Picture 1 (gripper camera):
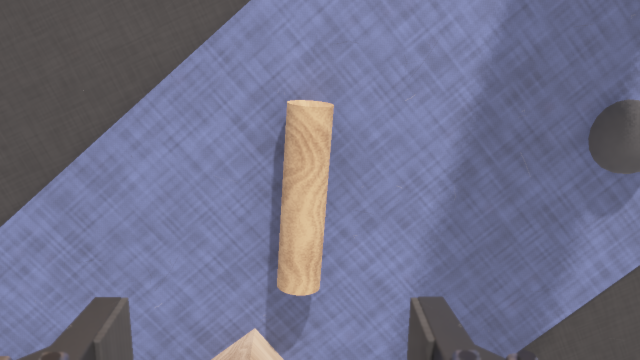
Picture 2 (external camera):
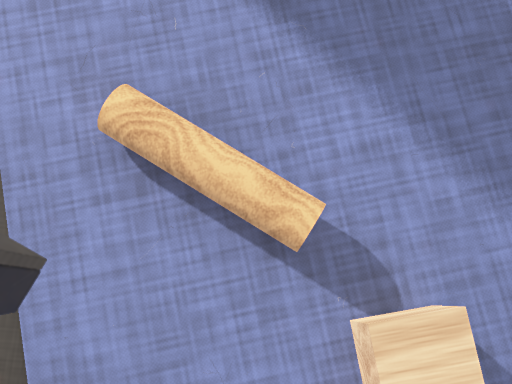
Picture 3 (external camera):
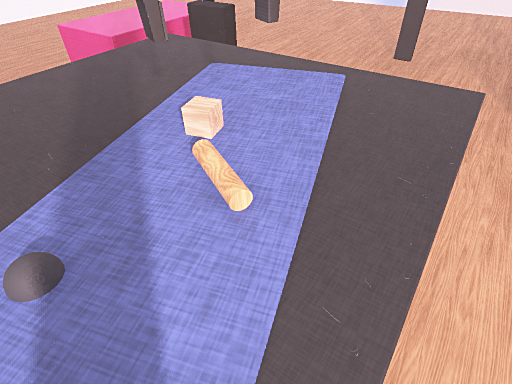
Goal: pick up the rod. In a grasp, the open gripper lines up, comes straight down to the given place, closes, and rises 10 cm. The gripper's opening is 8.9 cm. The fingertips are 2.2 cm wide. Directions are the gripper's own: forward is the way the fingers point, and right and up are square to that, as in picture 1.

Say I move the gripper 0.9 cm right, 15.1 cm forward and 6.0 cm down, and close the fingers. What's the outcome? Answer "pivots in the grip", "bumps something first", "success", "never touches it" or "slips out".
success

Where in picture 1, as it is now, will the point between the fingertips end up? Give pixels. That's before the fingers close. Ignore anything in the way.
(300, 286)
